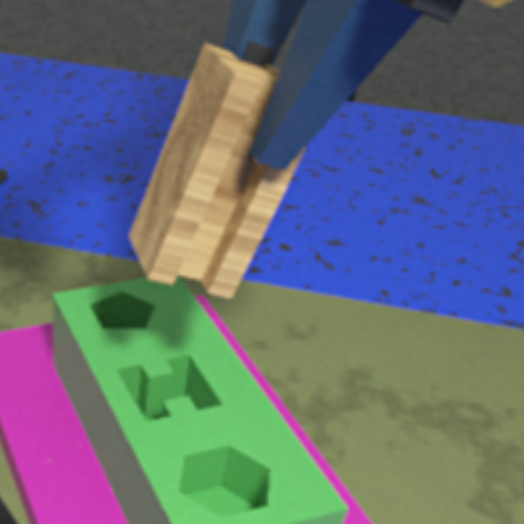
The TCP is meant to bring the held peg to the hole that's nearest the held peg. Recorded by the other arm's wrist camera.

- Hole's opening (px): (168, 386)
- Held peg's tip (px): (178, 266)
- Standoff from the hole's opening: 58.5 mm
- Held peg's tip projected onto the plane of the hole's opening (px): (163, 398)
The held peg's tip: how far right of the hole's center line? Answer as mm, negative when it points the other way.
-1.3
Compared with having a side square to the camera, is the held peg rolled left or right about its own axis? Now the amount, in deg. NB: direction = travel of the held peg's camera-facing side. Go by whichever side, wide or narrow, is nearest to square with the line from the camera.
Right, 25°
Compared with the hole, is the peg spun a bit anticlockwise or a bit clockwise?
clockwise
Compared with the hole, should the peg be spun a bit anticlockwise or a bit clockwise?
anticlockwise
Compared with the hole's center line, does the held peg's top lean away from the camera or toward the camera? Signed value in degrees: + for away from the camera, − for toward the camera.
10
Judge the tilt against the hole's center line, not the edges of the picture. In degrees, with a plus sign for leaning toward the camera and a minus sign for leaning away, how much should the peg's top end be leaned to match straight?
+10°
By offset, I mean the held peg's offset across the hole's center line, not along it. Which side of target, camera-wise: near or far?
Near.
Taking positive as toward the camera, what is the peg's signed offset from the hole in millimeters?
+7.4 mm
